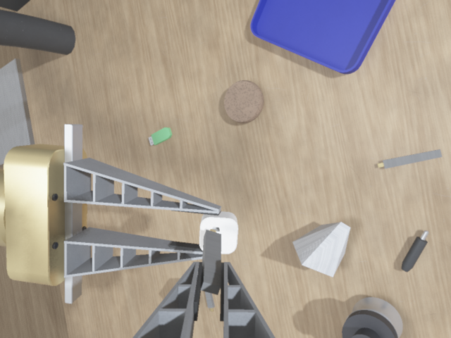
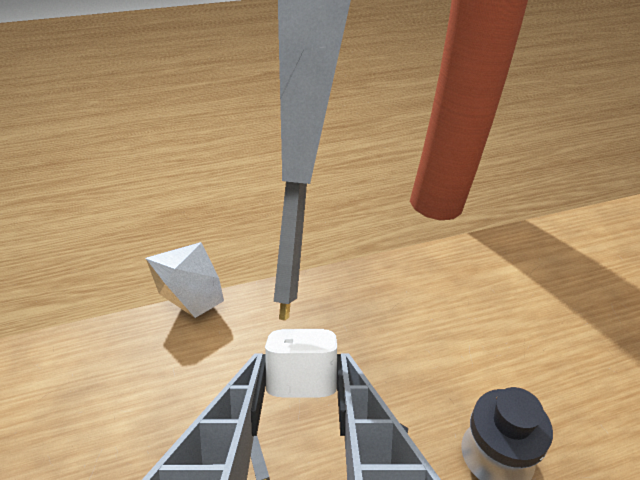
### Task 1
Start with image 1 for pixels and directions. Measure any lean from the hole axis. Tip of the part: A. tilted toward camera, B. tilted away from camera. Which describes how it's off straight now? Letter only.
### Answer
A
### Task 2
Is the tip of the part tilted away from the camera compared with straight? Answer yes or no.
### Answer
no
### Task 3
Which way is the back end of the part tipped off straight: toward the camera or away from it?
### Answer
The back end is tipped away from the camera.
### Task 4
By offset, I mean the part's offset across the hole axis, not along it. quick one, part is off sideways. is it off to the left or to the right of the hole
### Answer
to the left
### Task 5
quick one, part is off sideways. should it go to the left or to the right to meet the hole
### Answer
to the right
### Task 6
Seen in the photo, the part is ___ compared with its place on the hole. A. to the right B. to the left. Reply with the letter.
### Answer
B
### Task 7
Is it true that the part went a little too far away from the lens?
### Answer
No
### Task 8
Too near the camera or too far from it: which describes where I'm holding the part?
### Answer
Too near the camera.
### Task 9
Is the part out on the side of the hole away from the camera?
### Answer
No
